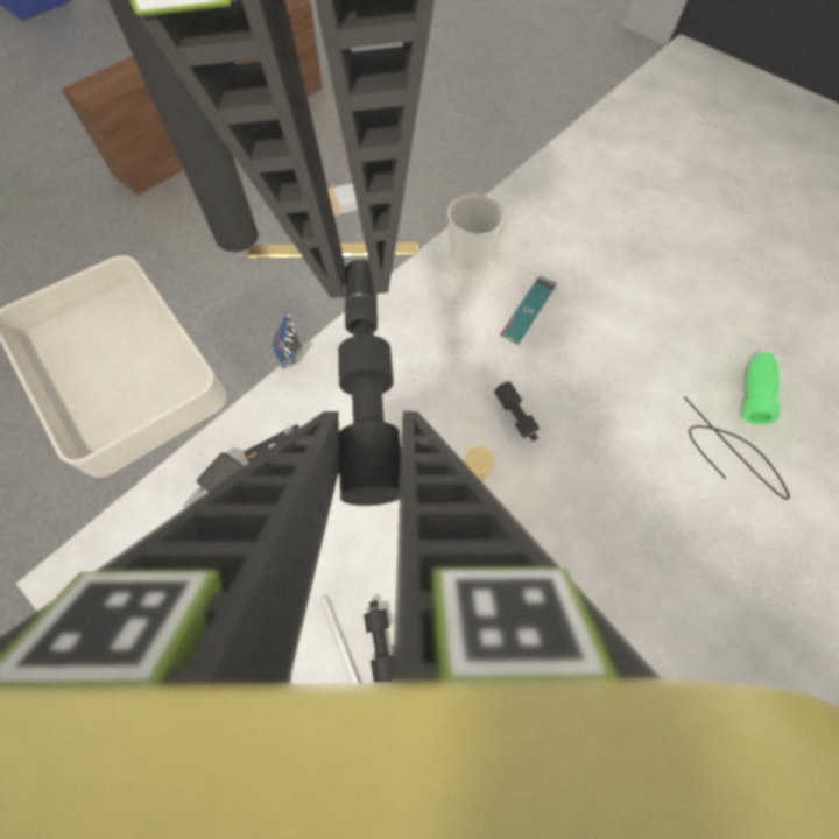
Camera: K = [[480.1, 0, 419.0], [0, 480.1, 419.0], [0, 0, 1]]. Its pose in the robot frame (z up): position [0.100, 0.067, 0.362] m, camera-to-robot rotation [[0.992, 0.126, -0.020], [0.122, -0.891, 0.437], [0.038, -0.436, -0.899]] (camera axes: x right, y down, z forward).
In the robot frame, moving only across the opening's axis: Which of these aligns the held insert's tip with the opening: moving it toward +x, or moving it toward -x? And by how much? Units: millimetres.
-x, 1 mm
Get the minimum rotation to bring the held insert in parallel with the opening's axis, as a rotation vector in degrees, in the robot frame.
[1, 0, -2]
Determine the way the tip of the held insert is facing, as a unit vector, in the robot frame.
[-0.21, 0.98, 0.00]
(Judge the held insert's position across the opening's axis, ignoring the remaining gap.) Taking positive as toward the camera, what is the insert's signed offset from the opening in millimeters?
-2 mm
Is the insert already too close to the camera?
No
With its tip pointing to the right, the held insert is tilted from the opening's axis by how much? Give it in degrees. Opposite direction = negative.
-2
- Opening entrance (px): (361, 327)
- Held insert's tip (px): (363, 331)
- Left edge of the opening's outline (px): (349, 327)
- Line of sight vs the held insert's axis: 53°
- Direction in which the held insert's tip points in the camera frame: [-0.09, -0.90, 0.43]
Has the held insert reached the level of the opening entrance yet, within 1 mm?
Yes
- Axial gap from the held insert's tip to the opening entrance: 0 mm
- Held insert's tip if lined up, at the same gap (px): (361, 328)
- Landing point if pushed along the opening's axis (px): (363, 330)
